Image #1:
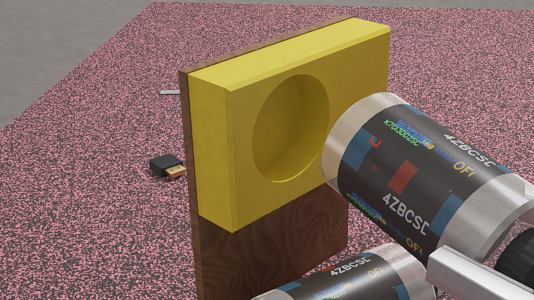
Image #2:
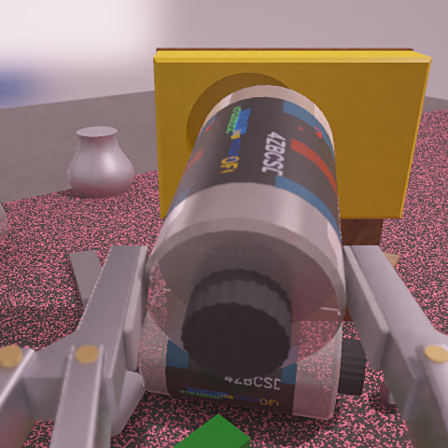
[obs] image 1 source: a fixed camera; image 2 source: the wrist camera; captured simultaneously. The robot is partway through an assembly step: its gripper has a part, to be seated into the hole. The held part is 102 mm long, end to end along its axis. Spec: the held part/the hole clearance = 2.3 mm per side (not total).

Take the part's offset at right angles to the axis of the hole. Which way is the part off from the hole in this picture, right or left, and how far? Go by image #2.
Right, 4 mm

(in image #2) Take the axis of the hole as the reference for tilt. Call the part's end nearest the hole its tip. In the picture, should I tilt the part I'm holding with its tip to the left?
Yes

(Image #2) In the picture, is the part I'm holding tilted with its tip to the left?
No

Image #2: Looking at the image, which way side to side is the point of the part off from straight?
Right

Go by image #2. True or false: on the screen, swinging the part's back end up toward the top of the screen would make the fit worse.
False

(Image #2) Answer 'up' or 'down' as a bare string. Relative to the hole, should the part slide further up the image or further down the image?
down
